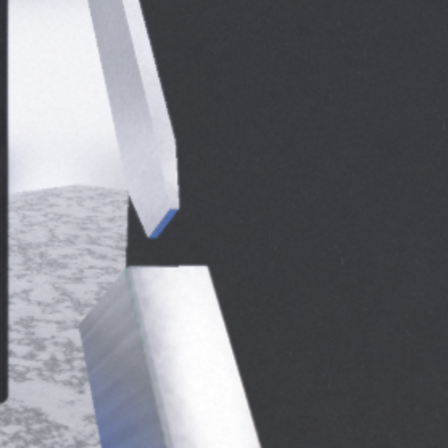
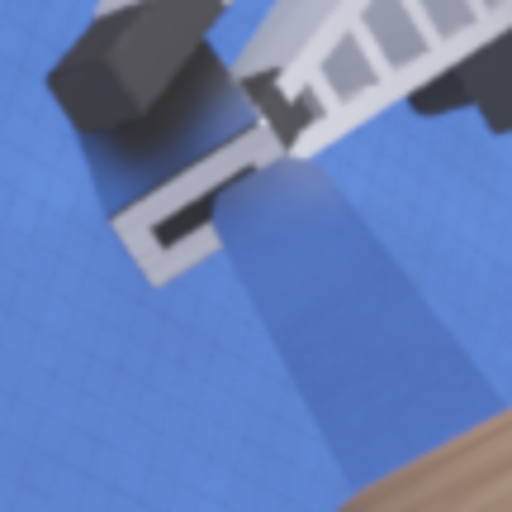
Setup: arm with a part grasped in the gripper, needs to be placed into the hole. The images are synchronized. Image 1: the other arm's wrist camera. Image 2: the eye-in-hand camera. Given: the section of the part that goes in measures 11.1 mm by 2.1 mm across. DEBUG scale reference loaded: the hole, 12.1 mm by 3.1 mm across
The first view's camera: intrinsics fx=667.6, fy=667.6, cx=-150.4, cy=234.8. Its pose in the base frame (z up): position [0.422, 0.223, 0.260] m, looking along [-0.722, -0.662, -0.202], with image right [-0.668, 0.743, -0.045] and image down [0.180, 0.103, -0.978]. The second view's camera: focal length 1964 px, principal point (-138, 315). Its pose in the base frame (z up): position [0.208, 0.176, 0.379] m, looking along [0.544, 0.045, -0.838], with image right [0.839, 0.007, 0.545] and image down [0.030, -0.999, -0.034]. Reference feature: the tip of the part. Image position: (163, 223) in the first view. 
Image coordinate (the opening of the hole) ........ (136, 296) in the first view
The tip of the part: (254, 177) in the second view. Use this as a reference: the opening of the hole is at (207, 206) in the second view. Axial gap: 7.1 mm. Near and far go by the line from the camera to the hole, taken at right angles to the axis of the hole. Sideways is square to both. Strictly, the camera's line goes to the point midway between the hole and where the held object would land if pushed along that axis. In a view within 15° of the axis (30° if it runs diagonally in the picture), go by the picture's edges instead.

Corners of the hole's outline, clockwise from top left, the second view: (147, 228), (252, 160), (268, 185), (163, 252)
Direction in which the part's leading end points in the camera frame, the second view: [0.00, -0.35, 0.94]
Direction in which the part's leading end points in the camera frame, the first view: [-0.01, 0.89, -0.46]
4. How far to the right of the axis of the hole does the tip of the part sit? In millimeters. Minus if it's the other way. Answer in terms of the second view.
+5.2
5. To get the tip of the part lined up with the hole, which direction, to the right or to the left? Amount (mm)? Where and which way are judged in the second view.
Left, 5.2 mm
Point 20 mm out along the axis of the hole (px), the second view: (246, 279)
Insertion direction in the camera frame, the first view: [0.02, 0.88, -0.47]
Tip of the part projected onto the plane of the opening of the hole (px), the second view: (239, 155)
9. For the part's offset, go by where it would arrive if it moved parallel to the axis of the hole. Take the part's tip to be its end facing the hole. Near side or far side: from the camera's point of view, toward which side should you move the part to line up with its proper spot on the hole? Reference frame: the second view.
Far side
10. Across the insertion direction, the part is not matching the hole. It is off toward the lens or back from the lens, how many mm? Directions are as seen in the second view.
Toward the lens, 3.0 mm.
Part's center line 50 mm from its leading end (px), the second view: (383, 379)
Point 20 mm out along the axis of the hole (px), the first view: (104, 159)
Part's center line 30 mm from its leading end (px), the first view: (119, 35)
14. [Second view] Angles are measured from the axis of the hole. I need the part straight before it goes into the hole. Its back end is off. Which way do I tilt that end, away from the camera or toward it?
Away from the camera.
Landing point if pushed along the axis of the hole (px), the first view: (177, 278)
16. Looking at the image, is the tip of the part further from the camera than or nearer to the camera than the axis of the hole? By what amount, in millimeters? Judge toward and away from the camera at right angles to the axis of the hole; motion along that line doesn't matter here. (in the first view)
Nearer, 3.6 mm
